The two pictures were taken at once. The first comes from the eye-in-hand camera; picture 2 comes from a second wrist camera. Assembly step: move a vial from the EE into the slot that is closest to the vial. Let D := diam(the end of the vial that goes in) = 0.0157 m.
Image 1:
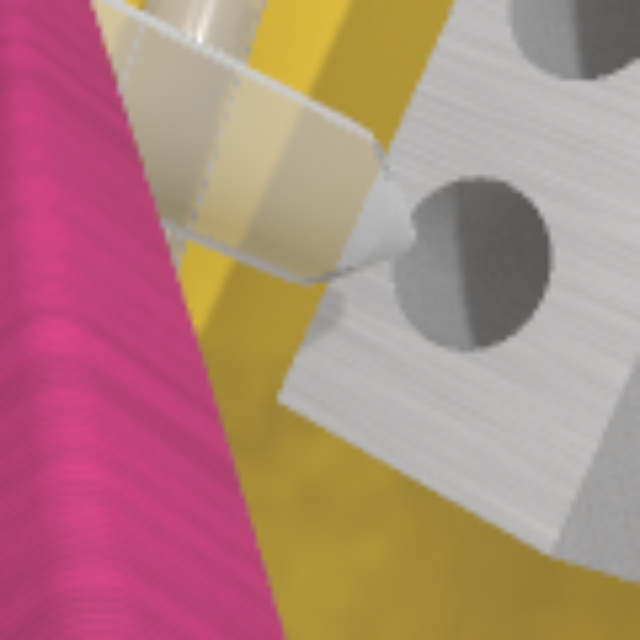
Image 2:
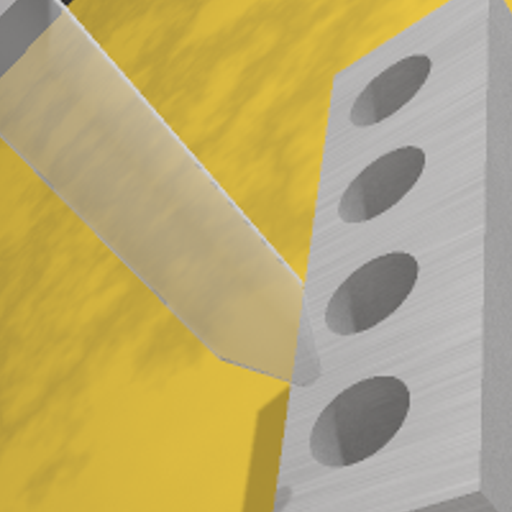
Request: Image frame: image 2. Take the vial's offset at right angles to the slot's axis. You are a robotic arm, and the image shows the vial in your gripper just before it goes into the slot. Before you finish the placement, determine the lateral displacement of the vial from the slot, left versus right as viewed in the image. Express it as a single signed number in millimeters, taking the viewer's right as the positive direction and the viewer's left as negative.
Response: -1 mm
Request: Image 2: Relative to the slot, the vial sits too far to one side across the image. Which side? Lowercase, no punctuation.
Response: left
